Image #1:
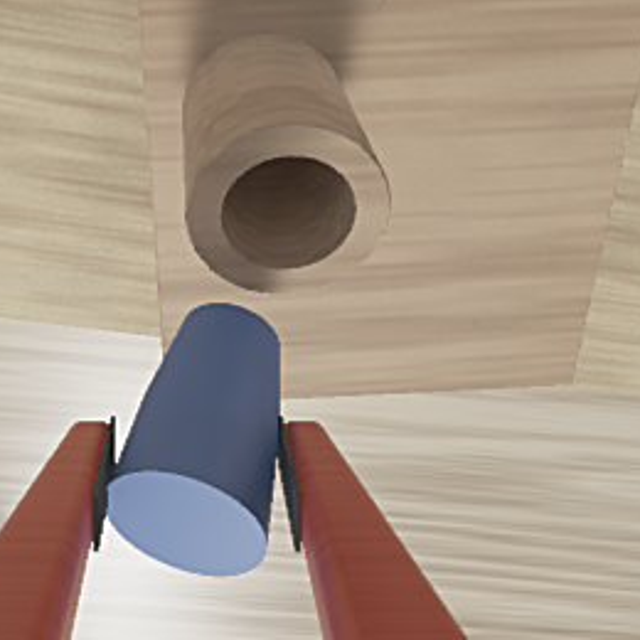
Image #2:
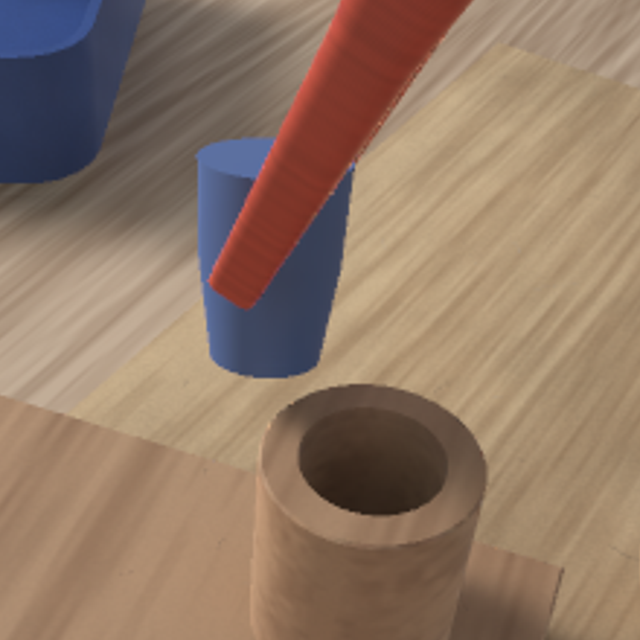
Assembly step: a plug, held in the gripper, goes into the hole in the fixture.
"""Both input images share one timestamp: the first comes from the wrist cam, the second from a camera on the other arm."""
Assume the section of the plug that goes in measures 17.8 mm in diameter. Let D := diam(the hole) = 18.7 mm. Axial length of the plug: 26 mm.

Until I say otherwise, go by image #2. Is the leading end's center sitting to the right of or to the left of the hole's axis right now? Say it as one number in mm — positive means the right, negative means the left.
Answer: -14.9

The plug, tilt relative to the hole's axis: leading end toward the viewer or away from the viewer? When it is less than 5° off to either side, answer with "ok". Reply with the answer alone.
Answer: toward

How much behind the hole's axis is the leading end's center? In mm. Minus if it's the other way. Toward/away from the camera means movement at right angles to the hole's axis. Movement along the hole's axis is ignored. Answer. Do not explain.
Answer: 12.9

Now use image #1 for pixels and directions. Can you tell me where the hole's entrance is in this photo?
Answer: (288, 214)

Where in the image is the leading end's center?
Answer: (230, 339)

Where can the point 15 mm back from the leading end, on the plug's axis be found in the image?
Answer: (205, 437)

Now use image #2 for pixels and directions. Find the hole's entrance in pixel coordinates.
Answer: (372, 459)

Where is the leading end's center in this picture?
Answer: (264, 355)

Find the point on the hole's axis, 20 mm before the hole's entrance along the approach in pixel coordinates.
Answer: (391, 335)

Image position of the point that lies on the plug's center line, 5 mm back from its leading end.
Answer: (266, 319)

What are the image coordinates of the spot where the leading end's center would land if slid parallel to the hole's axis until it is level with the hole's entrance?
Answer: (263, 378)

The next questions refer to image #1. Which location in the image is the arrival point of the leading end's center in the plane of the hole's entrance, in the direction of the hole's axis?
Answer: (228, 318)

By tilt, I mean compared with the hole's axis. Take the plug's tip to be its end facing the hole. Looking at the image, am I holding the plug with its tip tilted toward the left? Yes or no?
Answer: No
